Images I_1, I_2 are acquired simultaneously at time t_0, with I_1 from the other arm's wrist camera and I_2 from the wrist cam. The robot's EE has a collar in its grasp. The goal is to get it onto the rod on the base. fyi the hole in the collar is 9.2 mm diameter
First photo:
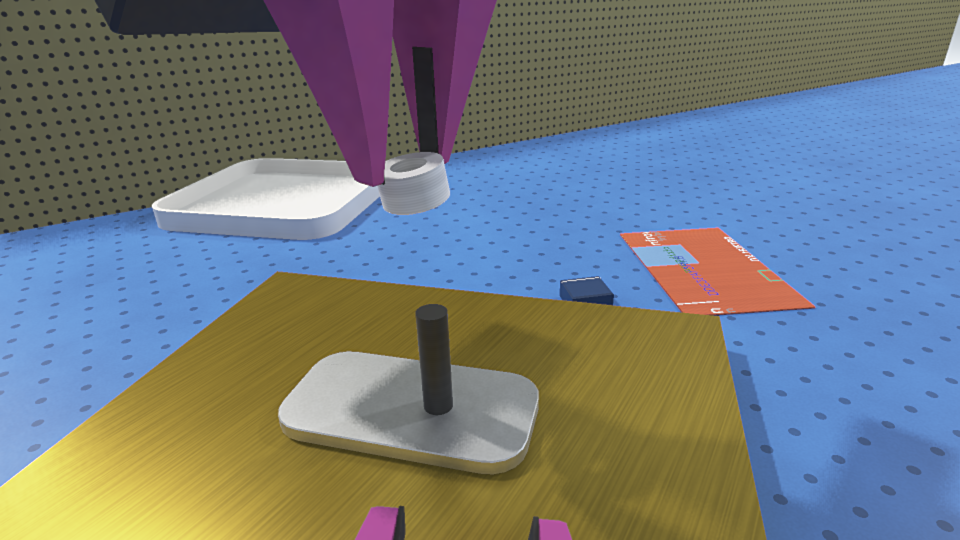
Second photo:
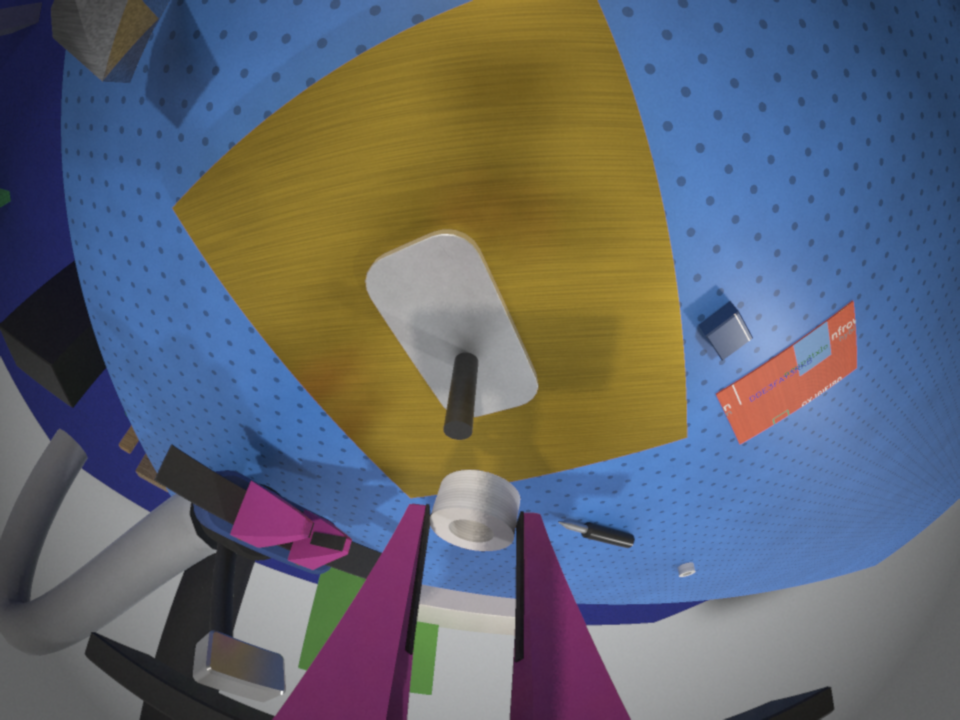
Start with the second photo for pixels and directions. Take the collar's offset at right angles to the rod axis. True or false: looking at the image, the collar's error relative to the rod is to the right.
True
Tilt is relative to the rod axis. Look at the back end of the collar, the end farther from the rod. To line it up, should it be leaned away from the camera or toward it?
Away
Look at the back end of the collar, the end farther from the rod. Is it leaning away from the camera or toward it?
Toward it
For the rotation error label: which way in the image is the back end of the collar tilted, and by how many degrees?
Left, 8°
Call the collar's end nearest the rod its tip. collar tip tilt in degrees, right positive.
8
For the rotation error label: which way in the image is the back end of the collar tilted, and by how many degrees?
Left, 8°
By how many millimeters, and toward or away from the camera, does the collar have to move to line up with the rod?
10.3 mm away from the camera.
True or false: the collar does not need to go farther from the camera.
False
